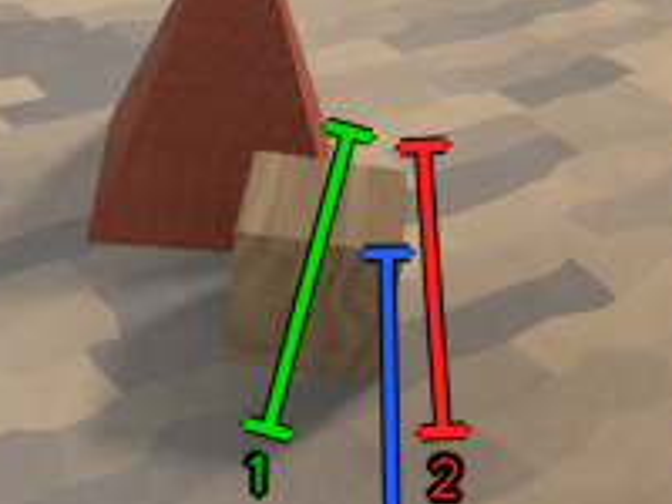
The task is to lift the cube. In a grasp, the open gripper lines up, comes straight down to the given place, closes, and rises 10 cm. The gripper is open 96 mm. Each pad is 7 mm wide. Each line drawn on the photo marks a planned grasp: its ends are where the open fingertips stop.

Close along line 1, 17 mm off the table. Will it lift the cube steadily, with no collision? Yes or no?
Yes
